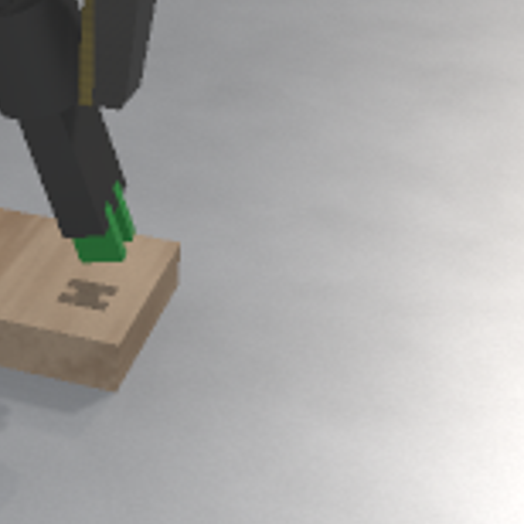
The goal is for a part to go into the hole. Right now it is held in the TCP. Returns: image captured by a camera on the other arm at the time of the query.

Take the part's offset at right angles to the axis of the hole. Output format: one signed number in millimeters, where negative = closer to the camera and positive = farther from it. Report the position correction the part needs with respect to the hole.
6

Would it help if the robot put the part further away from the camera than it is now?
Yes

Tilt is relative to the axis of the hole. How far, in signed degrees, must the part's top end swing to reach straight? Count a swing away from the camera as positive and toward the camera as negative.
+10°

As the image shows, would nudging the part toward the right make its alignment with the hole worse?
Yes

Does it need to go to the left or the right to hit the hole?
left

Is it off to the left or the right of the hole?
right

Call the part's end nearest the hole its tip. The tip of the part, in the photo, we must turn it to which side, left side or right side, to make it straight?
left
